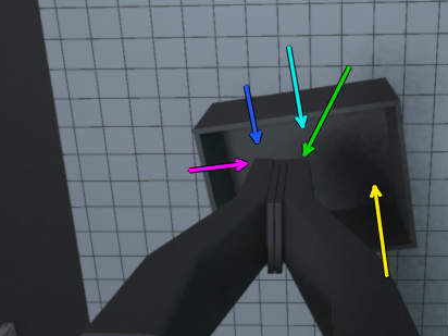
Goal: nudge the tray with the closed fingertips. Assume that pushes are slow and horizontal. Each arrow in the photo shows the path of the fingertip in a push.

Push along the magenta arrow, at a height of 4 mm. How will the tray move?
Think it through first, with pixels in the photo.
The push goes from [190, 170] to [245, 163].
In the photo, it goes mostly right.
The center of mass is at [308, 166]. Projected to the push's height, it's at [308, 156].
The push's line passes through the center of mass.
Pushing right, through the center of mass, slides it with almost no turn.
Answer: It slides along with almost no turn.
